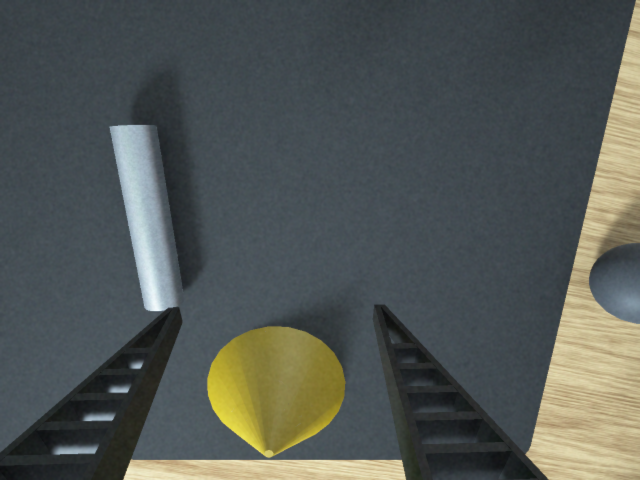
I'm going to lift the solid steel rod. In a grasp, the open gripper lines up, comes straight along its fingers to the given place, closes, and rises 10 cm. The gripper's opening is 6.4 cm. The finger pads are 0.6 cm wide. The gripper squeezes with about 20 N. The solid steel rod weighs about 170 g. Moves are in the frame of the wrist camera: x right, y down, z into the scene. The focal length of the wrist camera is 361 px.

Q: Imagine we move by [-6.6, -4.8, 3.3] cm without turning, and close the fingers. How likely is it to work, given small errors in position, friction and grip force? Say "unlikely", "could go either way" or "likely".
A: unlikely

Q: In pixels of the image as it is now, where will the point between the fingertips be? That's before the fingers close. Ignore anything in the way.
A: [132, 184]
